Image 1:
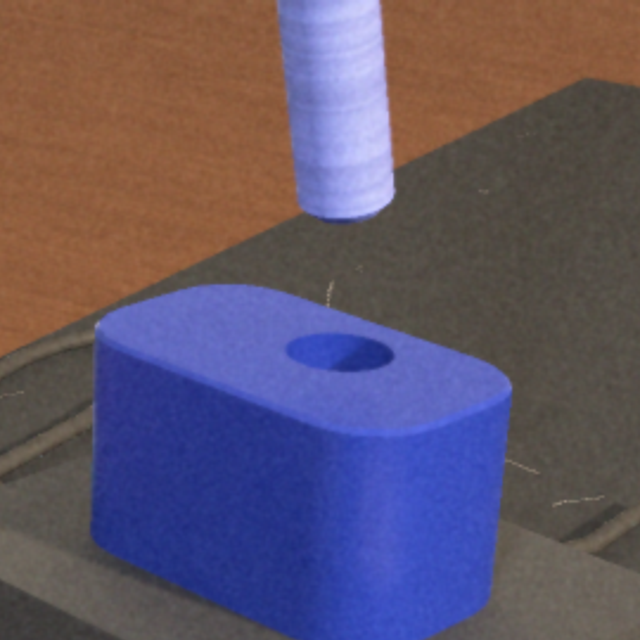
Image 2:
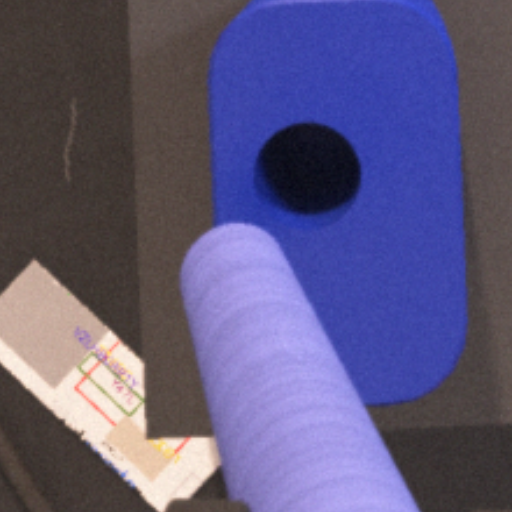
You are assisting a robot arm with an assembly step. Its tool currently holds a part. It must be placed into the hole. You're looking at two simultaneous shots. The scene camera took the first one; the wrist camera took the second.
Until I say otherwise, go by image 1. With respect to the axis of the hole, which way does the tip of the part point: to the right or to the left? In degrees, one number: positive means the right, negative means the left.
8
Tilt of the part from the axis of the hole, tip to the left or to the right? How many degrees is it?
Right, 8°
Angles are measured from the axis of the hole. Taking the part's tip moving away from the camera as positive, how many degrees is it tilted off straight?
10°
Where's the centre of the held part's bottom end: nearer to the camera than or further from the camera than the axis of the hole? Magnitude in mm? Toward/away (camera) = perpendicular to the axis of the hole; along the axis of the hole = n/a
Further, 12.6 mm
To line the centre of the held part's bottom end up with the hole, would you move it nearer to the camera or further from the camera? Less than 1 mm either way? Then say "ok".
Nearer
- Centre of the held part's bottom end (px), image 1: (346, 207)
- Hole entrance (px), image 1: (339, 352)
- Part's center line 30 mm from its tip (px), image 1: (329, 17)
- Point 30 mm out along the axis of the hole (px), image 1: (353, 153)
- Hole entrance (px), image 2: (307, 176)
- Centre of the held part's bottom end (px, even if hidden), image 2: (232, 272)
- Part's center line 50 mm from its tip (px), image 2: (289, 425)
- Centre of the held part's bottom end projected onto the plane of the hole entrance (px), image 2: (246, 233)
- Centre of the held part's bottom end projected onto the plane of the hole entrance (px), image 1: (338, 323)
